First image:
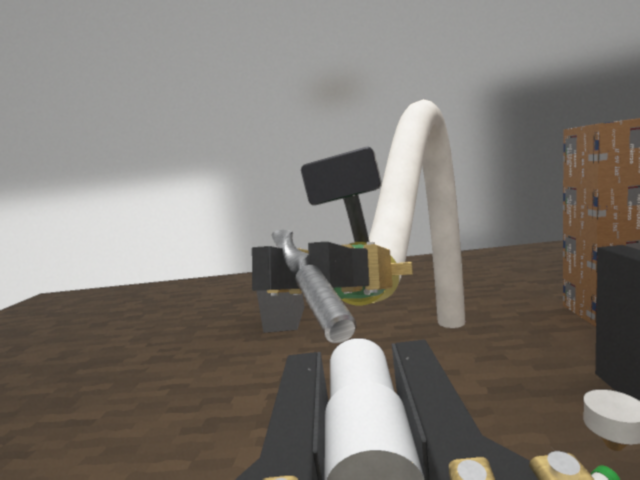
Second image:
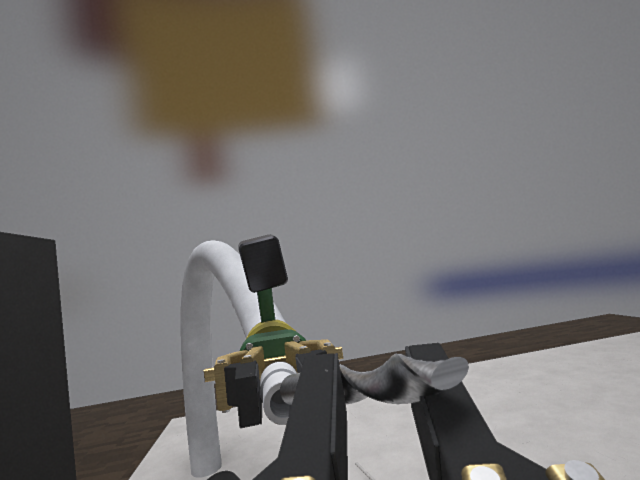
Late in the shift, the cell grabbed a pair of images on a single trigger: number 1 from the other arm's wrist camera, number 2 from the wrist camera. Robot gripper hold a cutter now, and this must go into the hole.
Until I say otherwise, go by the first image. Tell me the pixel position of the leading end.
[342, 331]
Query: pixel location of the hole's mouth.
[357, 362]
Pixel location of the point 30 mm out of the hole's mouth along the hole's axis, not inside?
[352, 319]
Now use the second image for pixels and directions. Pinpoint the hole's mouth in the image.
[283, 403]
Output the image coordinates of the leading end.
[292, 389]
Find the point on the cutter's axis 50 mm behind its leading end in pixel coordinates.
[352, 383]
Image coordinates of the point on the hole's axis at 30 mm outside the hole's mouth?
[288, 425]
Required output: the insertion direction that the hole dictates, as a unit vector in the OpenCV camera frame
[-0.15, 0.17, 0.97]
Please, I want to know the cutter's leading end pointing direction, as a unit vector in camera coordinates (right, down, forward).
[-0.43, 0.38, 0.82]
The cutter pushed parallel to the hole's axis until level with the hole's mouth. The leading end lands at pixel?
[290, 384]
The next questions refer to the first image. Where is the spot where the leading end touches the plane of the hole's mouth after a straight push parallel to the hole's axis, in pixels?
[343, 345]
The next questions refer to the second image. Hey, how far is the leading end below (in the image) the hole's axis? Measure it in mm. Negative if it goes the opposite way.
-7.5
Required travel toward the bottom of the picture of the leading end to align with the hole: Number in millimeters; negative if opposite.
7.5
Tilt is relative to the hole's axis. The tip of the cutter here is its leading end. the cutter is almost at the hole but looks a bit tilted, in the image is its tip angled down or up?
its tip is angled down.
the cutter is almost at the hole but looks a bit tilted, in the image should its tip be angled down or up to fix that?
its tip should be angled up.
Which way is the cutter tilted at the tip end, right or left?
Left
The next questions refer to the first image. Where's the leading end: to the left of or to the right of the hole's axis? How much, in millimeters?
Left, 4.2 mm
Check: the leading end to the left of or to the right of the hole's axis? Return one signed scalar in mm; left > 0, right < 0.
4.2
